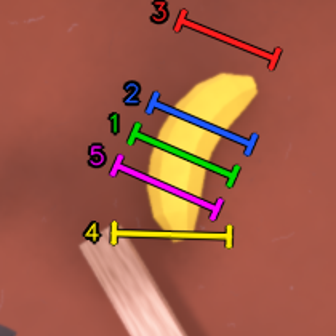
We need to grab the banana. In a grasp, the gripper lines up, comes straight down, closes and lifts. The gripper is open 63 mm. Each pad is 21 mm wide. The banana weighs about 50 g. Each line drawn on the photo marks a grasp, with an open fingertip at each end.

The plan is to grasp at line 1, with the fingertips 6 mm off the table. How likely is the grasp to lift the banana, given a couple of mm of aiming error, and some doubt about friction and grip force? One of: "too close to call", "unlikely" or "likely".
likely
